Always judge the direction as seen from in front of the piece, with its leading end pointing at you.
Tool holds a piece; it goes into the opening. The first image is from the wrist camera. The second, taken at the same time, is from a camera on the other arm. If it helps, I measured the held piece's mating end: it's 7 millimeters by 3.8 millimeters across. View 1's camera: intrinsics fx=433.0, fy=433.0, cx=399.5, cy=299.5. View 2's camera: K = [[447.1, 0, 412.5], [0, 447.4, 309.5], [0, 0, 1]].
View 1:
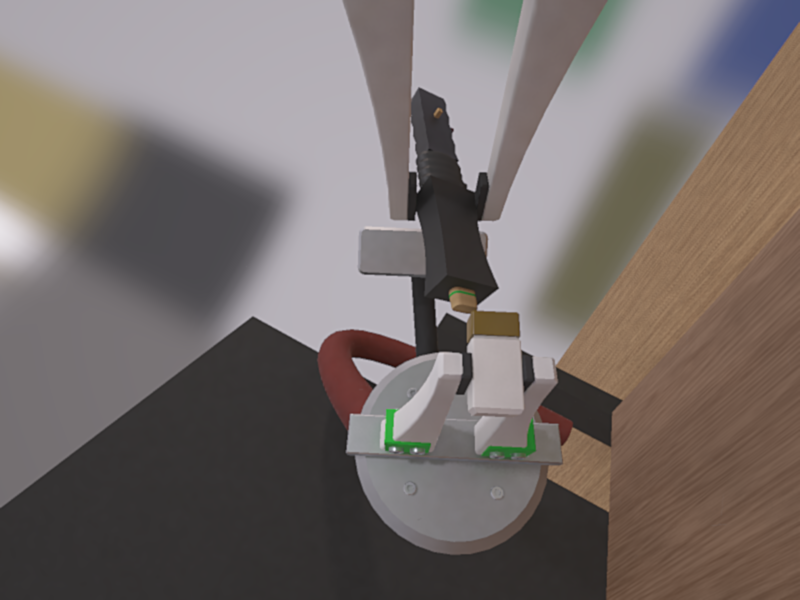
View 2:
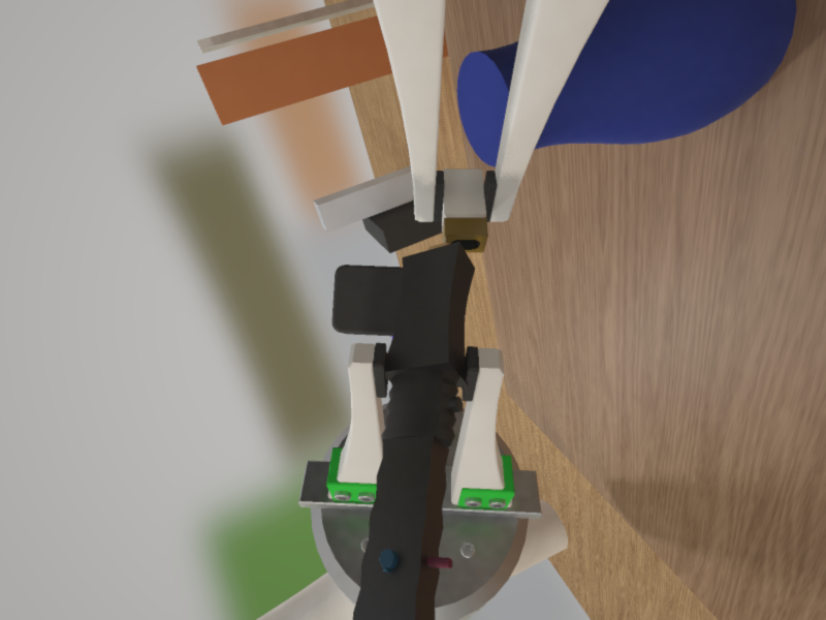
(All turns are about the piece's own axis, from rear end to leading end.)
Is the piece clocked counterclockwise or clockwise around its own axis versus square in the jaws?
clockwise
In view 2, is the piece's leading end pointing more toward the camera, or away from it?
away
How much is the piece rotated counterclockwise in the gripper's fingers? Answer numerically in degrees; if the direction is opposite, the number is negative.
-28.0
